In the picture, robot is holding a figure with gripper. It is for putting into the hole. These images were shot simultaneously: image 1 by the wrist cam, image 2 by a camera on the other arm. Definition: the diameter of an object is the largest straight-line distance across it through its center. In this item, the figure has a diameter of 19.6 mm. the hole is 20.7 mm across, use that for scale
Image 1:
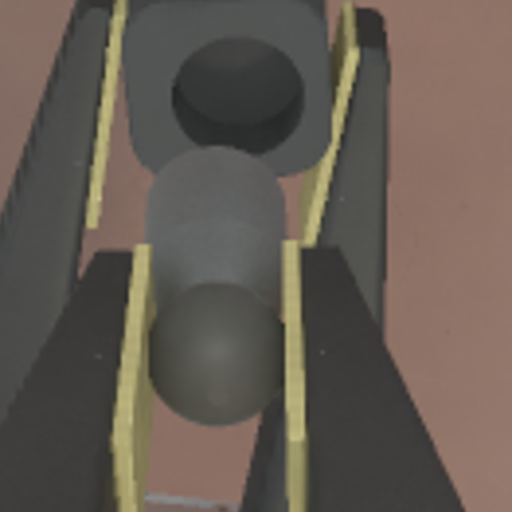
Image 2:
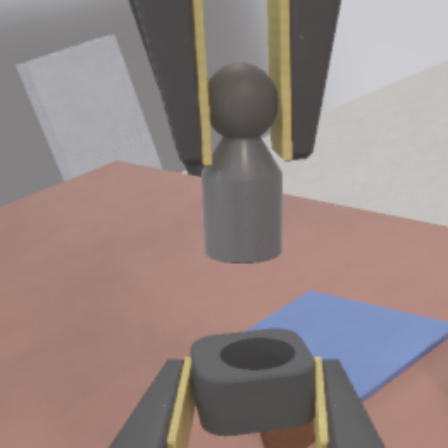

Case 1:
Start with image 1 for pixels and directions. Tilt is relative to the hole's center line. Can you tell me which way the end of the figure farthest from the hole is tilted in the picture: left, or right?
Right
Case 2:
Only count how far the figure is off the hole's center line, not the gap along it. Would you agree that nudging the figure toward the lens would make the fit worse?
No
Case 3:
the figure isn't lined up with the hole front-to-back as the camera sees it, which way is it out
back, away from the camera
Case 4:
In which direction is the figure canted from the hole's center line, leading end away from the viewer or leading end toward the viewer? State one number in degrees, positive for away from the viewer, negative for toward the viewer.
0
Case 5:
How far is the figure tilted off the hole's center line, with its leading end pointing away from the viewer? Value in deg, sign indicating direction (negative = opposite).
0
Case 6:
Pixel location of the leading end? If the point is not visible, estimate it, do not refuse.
[215, 207]
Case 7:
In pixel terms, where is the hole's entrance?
[238, 98]
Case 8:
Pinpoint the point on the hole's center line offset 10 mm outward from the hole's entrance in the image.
[237, 128]
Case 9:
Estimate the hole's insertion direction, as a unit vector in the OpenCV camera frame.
[0.01, -0.51, 0.86]
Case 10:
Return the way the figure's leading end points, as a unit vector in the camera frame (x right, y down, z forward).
[-0.02, -0.51, 0.86]
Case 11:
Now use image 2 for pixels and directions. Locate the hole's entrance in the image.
[257, 353]
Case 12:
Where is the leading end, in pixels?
[243, 252]
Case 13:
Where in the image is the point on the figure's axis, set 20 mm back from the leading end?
[242, 172]
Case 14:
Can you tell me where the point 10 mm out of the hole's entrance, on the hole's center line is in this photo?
[256, 319]
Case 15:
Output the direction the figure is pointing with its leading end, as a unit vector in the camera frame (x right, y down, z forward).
[-0.01, 0.91, 0.41]
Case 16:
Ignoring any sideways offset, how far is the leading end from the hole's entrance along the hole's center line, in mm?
29.5 mm
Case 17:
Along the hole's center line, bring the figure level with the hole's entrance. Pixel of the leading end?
[248, 357]
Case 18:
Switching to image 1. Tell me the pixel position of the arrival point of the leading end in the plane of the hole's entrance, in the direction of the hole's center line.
[220, 112]
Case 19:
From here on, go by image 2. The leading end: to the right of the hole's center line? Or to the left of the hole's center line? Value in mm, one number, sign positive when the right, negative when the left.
-2.6
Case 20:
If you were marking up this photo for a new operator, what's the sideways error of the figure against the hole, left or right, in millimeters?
Left, 2.6 mm
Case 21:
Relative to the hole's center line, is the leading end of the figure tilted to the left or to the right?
Left
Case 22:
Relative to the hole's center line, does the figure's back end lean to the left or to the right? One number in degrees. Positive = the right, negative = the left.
2
